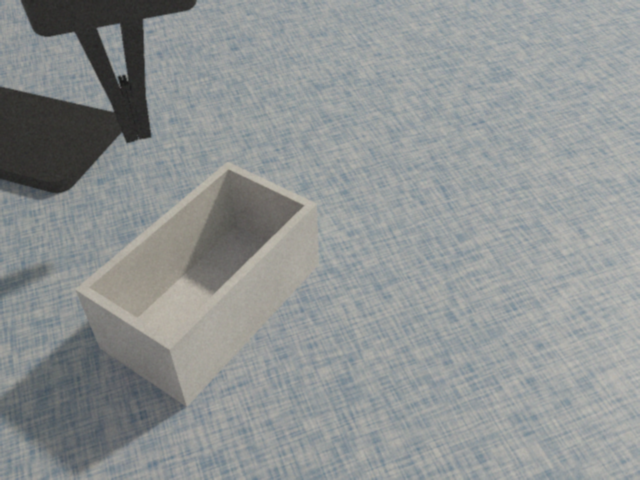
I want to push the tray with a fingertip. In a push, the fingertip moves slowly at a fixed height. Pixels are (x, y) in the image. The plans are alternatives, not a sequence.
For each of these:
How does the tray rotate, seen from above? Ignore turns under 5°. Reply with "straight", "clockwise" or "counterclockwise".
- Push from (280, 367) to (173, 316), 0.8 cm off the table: clockwise
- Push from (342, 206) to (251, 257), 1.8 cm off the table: straight
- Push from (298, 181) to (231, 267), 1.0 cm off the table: straight
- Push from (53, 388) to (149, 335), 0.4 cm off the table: straight
